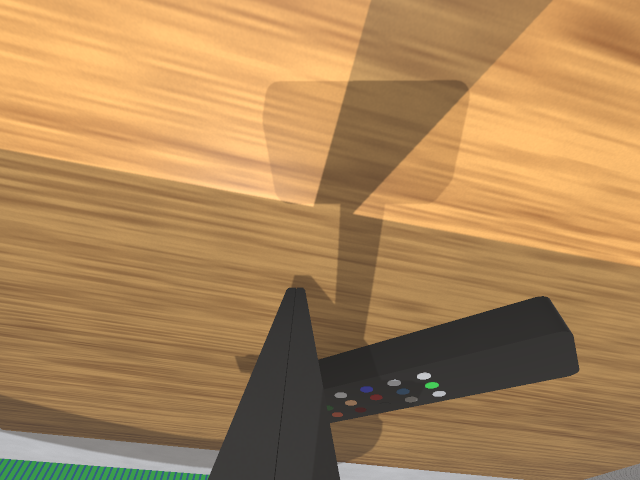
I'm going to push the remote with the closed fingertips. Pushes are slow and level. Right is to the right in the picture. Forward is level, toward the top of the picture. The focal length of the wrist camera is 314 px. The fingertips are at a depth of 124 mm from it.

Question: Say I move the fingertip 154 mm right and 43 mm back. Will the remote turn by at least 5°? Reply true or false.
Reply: true

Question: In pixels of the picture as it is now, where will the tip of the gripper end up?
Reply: (625, 354)

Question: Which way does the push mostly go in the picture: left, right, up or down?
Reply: right

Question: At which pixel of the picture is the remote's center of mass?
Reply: (393, 376)

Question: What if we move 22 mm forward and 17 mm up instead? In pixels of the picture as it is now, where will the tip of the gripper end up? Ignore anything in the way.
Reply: (288, 289)

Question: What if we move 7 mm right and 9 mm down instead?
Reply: (315, 275)

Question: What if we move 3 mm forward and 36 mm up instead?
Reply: (287, 377)

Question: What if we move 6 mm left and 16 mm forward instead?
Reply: (277, 262)

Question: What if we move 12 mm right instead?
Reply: (328, 292)

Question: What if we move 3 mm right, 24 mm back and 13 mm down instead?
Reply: (307, 301)
